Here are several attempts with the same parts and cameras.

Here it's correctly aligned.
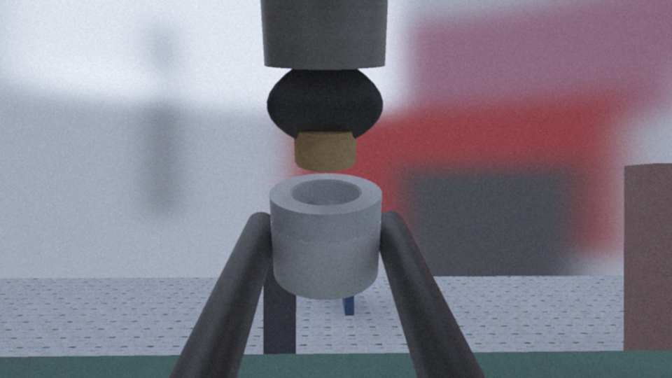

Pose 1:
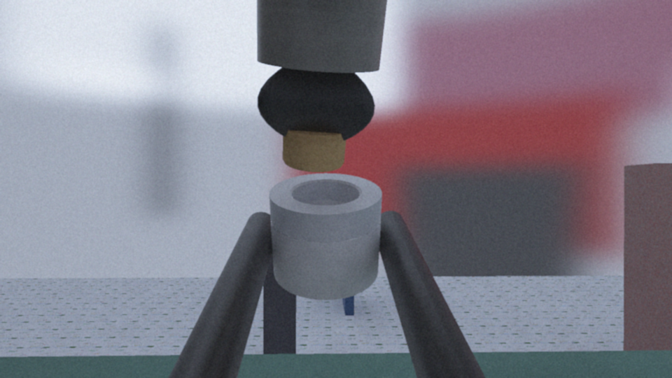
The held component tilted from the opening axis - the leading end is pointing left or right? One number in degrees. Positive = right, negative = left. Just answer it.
-4
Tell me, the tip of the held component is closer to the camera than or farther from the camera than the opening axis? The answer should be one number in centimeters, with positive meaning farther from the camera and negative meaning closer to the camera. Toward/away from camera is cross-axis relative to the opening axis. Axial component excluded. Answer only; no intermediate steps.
0.0
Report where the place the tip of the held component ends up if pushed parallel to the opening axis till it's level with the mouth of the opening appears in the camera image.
[313, 191]
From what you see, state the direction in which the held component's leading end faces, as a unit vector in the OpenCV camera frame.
[-0.07, 0.92, 0.39]

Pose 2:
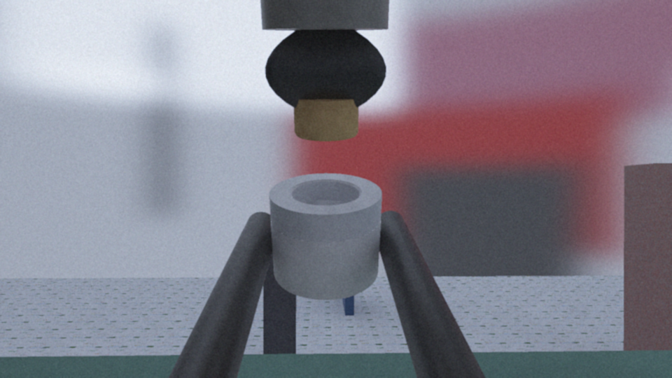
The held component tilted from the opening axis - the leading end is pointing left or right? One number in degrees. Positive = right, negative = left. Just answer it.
0
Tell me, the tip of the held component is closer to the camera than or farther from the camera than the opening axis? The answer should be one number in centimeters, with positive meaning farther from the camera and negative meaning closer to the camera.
-0.1
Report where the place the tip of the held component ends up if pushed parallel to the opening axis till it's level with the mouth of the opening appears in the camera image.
[326, 192]
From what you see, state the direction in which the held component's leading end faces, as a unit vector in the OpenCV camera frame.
[0.00, 0.93, 0.36]
